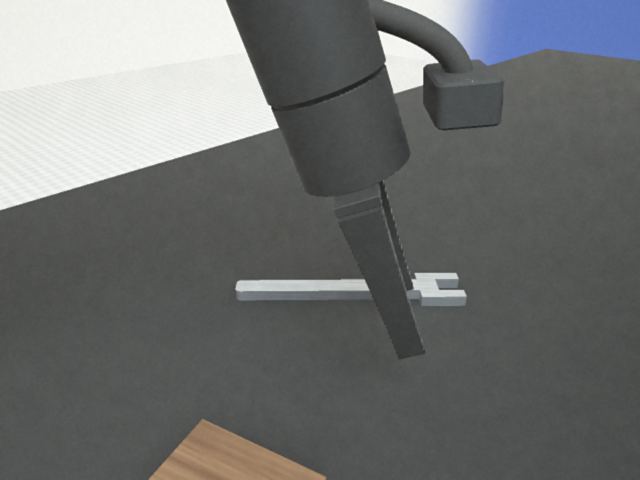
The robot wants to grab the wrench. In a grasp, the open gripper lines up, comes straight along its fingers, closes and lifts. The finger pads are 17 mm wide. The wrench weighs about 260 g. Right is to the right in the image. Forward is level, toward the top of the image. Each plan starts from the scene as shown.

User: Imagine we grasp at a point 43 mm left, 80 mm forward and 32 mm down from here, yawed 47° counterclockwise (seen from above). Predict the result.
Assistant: It slips out of the fingers as they lift.

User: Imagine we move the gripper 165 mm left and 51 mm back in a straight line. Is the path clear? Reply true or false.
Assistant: true

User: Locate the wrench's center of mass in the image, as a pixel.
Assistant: [359, 289]

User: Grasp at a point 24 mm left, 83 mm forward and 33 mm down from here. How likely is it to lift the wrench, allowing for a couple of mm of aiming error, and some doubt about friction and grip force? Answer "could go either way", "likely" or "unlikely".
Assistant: likely

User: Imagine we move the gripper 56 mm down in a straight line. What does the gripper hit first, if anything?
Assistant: The table
